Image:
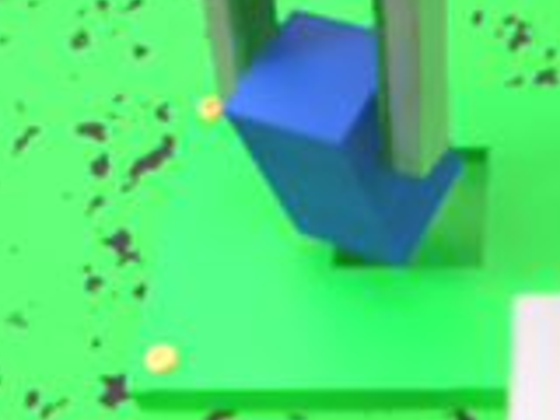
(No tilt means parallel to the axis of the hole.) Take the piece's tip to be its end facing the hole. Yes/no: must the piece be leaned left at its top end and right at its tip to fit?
no
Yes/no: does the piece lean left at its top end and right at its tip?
yes
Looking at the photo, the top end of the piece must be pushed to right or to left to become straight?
right
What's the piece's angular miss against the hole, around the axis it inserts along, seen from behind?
24 degrees clockwise
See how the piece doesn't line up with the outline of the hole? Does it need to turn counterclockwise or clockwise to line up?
counterclockwise
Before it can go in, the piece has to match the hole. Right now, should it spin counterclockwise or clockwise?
counterclockwise
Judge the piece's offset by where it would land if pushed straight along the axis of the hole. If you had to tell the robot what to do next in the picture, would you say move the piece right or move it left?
I'd say move it right.
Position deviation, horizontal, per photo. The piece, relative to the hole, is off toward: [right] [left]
Left
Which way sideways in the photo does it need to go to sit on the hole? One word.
right
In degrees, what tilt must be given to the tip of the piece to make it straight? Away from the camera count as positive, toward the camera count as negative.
+2°
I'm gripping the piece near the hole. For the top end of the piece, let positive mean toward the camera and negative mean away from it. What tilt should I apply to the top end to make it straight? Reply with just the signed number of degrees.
2
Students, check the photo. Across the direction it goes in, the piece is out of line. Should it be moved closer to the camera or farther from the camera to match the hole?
Farther
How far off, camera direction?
1.8 mm too close to the camera.
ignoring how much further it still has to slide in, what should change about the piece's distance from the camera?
make it farther
